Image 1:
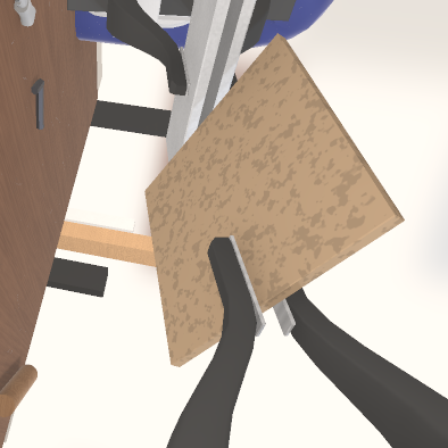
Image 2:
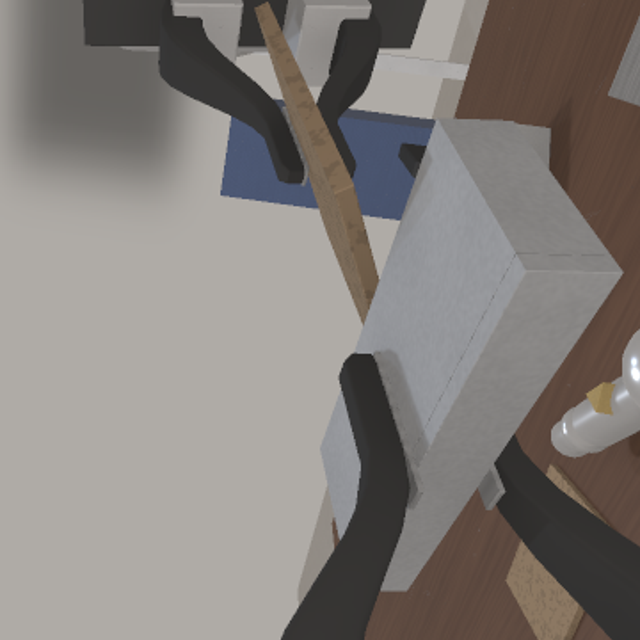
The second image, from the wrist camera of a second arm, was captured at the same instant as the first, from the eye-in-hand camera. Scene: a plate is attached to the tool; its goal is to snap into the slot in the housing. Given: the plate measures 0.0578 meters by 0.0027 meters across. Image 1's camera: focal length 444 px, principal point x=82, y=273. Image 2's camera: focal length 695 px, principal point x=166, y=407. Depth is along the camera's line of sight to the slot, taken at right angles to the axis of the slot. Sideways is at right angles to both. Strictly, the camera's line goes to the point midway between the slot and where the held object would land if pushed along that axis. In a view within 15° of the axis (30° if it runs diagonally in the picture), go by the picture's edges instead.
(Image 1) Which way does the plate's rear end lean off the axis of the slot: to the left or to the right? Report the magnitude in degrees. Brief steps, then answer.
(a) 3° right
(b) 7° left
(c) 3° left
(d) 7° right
Leading end at x=204, y=125
50 mm back along its center line: x=245, y=253
If it were straight, that would be at x=232, y=253
The difference has a component of 12.8 px to the right
At about 4.72 px/mm, that's 12.8 / 4.72 = 2.7 mm
Its rear end leans asin(2.7 / 50) = 3° that way, so its leading end points to the left
Answer: a
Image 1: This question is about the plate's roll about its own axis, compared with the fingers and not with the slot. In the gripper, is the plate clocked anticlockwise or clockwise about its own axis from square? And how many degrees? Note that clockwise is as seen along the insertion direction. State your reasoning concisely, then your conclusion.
Across its leading end, its midline runs from x=147, y=192 to x=281, y=35
Square in the fingers, that would run from x=184, y=199 to x=233, y=20
So it's rolled about 27° clockwise
Answer: Clockwise, 27°
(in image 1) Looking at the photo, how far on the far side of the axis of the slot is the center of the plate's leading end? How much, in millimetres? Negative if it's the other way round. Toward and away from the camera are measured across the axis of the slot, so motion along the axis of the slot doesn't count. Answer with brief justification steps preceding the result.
Image 1: leading end at x=204, y=125, slot at x=208, y=105
Image 2: leading end at x=383, y=329, slot at x=394, y=319
Let g be the gap along the axis, d the offset away from image 1's camera, and s the offset to the right in image 1
s ≈ -2.4 mm
In image 1 it looks 5.1 mm out along the axis: 0.54 g + 0.84 d + 0.01 s = 5.1
In image 2 it looks -1.0 mm out along the axis: 0.71 g - 0.4 d + 0.57 s = -1.0
Solving: g = 2.9 mm, d = 4.2 mm
Answer: 4.2
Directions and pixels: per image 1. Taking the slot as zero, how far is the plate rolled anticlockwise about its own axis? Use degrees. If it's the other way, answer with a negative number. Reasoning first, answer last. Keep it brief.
Across its leading end, its midline runs from x=147, y=192 to x=281, y=35
Matched to the slot, that would run from x=184, y=199 to x=233, y=20
So it's rolled about 27° clockwise
Answer: -27
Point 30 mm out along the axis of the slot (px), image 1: x=224, y=171
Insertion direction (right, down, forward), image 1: [0.04, -0.78, 0.62]
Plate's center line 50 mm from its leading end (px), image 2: x=315, y=167
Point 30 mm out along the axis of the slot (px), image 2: x=355, y=209
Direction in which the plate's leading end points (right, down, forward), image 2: [0.08, 0.76, -0.65]
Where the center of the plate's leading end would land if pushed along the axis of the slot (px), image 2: x=387, y=342
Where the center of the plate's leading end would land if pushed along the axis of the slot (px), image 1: x=203, y=120
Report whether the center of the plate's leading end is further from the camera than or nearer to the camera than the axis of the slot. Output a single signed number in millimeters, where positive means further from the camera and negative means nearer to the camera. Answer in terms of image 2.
4.4
